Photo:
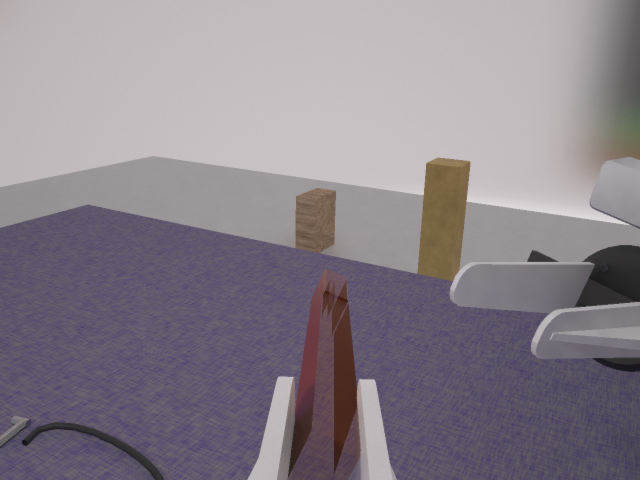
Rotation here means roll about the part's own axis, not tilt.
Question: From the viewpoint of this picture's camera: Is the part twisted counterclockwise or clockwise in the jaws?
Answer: Clockwise
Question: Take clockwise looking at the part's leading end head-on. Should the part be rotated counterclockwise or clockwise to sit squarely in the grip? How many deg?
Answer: Clockwise, 22°
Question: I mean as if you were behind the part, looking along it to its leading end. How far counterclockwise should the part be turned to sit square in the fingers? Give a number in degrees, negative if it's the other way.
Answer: +22
